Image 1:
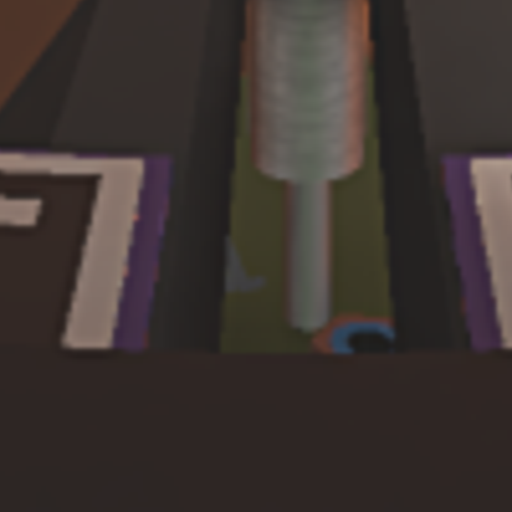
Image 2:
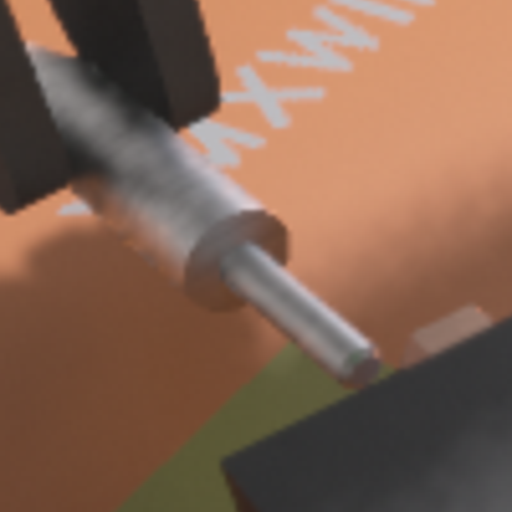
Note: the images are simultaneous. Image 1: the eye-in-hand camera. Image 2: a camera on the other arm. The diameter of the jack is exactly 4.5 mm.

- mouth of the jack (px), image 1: (370, 343)
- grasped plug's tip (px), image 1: (307, 322)
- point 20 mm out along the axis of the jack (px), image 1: (397, 160)
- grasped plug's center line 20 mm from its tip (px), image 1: (307, 134)
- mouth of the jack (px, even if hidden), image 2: (450, 361)
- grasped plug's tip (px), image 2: (365, 372)
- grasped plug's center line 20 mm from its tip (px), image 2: (224, 249)
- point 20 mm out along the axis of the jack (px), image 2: (328, 231)
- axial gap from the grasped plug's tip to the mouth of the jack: 2.5 mm
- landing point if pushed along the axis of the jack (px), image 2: (381, 389)
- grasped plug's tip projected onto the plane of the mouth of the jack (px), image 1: (304, 343)

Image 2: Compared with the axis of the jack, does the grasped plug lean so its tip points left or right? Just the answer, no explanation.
right

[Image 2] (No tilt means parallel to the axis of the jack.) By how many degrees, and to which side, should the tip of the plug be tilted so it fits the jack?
5° to the left

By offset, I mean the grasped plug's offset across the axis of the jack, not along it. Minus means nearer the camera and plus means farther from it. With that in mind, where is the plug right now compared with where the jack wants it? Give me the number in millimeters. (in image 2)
-2.6 mm

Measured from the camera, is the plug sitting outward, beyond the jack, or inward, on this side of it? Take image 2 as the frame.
Inward

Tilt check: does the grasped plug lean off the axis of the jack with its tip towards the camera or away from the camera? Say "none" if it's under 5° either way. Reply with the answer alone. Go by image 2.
none
